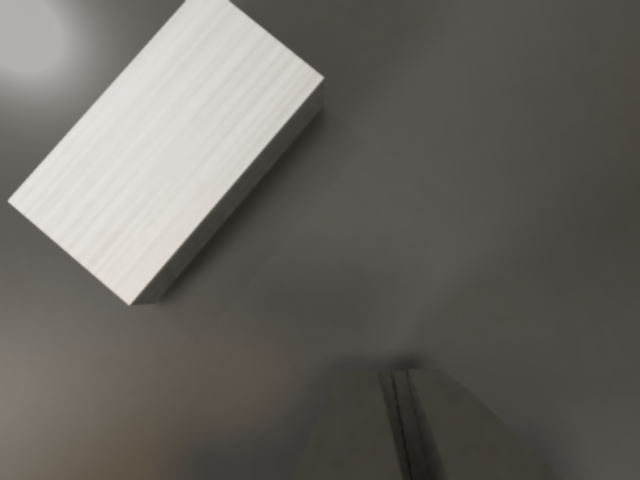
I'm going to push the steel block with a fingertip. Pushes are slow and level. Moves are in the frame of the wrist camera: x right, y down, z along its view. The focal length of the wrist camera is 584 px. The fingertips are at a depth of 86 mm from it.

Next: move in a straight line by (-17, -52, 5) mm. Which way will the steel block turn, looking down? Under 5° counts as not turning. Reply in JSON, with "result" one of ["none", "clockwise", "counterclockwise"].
{"result": "counterclockwise"}
